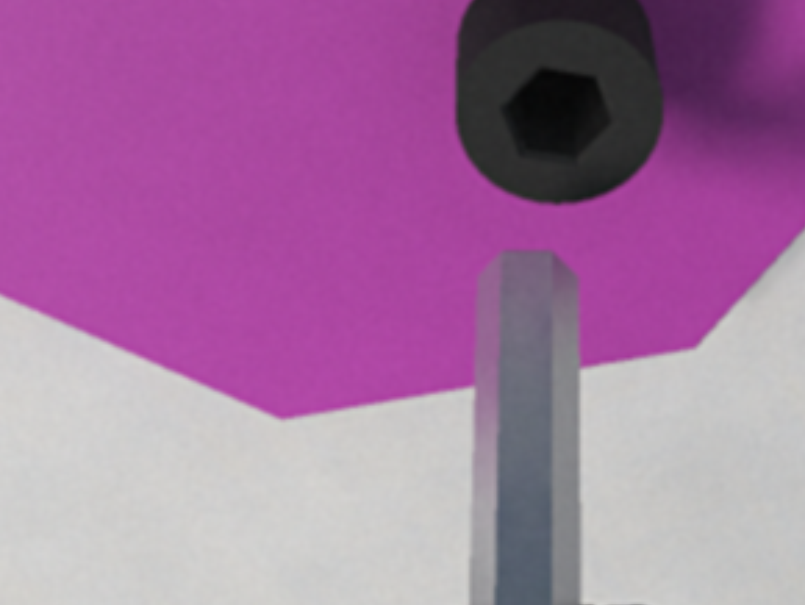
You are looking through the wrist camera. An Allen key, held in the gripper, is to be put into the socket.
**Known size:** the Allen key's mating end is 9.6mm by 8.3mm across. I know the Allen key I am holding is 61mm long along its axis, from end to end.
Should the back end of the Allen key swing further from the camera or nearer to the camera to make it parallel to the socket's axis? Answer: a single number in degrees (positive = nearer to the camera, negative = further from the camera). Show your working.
Tip at [528, 271]
30 mm back along its center line: [525, 560]
If it were straight, that would be at [536, 490]
The difference has a component of 83.3 px further from the camera
At about 8.46 px/mm, that's 83.3 / 8.46 = 9.8 mm
Its back end leans asin(9.8 / 30) = 19° that way, so its tip points nearer to the camera
Answer: 19
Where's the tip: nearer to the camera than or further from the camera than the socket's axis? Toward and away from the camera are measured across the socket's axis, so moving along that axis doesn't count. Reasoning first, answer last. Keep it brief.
Tip at [528, 271], socket at [559, 116]
Gap along the axis ≈ 7.0 mm
Pushed straight in, it lands at [526, 229]
Its miss has a component of 111.1 px further from the camera
Scale that way ≈ 8.96 px/mm
Offset = 111.1 / 8.96 = 12.4 mm
Answer: further
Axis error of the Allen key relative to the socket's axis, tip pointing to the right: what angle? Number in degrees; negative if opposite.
3
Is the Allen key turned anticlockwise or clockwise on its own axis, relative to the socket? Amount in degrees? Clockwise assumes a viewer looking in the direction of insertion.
anticlockwise, 12°
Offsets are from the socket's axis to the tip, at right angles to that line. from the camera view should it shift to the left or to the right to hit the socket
to the right
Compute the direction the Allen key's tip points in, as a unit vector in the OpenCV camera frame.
[-0.02, -0.88, 0.47]
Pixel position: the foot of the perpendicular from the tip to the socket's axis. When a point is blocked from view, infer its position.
[562, 157]
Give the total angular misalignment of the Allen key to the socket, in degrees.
19°
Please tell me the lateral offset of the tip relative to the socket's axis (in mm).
13.0 mm
